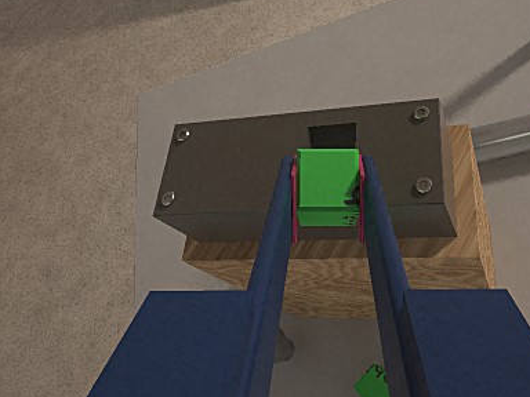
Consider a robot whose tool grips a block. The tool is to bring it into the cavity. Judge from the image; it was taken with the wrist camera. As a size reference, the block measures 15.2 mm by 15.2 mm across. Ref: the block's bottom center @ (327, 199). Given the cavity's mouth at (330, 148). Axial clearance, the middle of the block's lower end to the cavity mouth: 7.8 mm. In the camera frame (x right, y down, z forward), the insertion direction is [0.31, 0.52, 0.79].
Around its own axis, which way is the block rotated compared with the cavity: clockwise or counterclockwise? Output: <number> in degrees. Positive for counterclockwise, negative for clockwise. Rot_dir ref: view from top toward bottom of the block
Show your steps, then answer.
Across its bottom, its midline runs from (304, 199) to (351, 198)
Matched to the cavity, that would run from (304, 198) to (351, 200)
So it's rolled about 3° counterclockwise
Answer: 3

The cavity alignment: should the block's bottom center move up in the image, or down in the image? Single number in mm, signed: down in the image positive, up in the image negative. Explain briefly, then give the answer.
Bottom at (327, 199), cavity at (330, 148)
Gap along the axis ≈ 7.8 mm
Pushed straight in, it lands at (335, 208)
Its miss has a component of 60.7 px down in the image
Scale that way ≈ 3.03 px/mm
Offset = 60.7 / 3.03 = 20.0 mm
Answer: -20.0

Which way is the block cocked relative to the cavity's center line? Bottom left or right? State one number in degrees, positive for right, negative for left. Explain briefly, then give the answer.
Bottom at (327, 199)
20 mm back along its center line: (327, 184)
If it were straight, that would be at (303, 172)
The difference has a component of 22.6 px right
At about 3.76 px/mm, that's 22.6 / 3.76 = 6.0 mm
Its top leans asin(6.0 / 20) = 17° that way, so its bottom points left
Answer: -17

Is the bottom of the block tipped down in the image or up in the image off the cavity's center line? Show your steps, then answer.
Bottom at (327, 199)
20 mm back along its center line: (327, 184)
If it were straight, that would be at (303, 172)
The difference has a component of 13.2 px down in the image
At about 3.69 px/mm, that's 13.2 / 3.69 = 3.6 mm
Its top leans asin(3.6 / 20) = 10° that way, so its bottom points up in the image
Answer: up
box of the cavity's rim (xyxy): [303, 122, 356, 174]
